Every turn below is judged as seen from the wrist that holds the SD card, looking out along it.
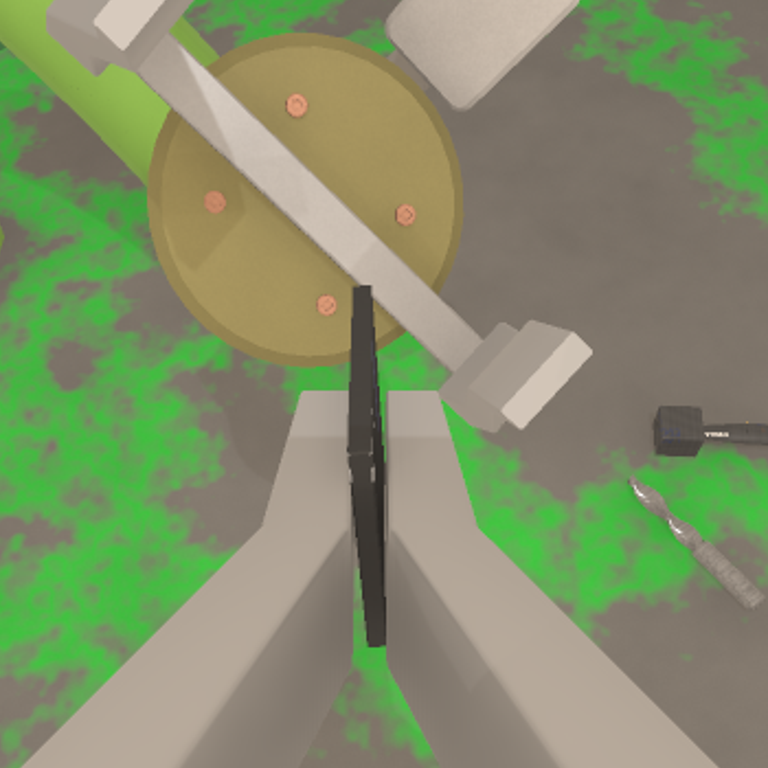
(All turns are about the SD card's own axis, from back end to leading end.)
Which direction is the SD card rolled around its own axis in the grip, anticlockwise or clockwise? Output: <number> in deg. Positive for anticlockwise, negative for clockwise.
4

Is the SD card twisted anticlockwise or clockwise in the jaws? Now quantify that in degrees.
anticlockwise, 4°
